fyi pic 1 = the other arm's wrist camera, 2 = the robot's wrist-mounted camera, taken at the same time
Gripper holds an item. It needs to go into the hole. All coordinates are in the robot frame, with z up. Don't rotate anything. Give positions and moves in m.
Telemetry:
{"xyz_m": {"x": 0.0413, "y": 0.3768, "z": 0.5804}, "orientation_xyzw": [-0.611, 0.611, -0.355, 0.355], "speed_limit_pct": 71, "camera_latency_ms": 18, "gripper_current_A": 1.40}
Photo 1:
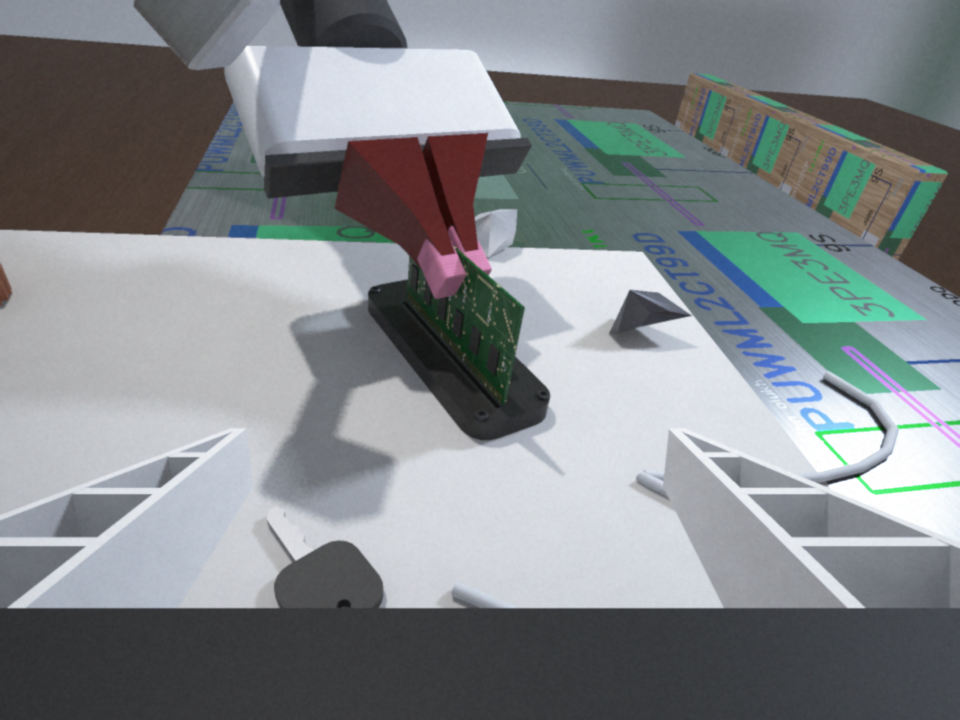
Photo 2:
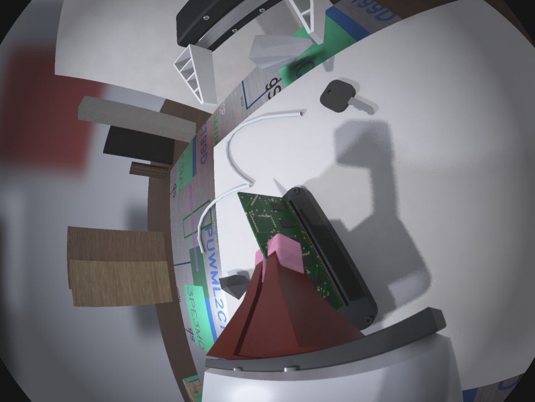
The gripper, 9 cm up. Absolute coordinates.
{"x": 0.0413, "y": 0.3768, "z": 0.6704}
